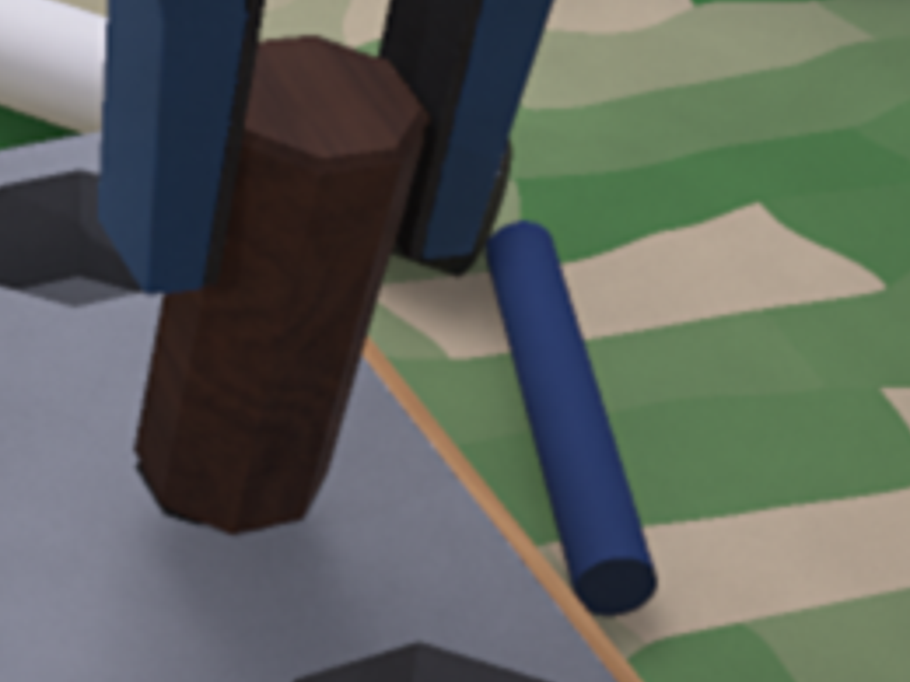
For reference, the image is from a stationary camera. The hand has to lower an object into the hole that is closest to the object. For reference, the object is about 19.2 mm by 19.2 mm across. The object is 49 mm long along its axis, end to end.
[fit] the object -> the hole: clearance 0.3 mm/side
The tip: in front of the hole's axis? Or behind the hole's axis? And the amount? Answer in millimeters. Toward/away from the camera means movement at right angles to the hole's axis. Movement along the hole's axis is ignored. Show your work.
Tip at [229, 467], hole at [232, 469]
Gap along the axis ≈ 6.2 mm
Pushed straight in, it lands at [226, 510]
Its miss has a component of 41.6 px toward the viewer
Scale that way ≈ 6.24 px/mm
Offset = 41.6 / 6.24 = 6.7 mm
Final answer: in front, 6.7 mm
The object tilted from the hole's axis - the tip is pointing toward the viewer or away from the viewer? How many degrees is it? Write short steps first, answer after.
Tip at [229, 467]
30 mm back along its center line: [280, 253]
If it were straight, that would be at [247, 235]
The difference has a component of 12.8 px toward the viewer
At about 6.08 px/mm, that's 12.8 / 6.08 = 2.1 mm
Its upper end leans asin(2.1 / 30) = 4° that way, so its tip points away from the viewer
Final answer: away, 4°
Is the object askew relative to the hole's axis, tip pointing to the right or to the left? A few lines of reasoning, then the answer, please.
Tip at [229, 467]
30 mm back along its center line: [280, 253]
If it were straight, that would be at [247, 235]
The difference has a component of 33.9 px to the right
At about 10.46 px/mm, that's 33.9 / 10.46 = 3.2 mm
Its upper end leans asin(3.2 / 30) = 6° that way, so its tip points to the left
Final answer: left
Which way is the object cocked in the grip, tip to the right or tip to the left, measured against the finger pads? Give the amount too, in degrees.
right, 1°
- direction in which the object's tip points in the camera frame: [-0.15, 0.72, 0.67]
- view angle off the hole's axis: 48°
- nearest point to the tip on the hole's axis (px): [235, 426]
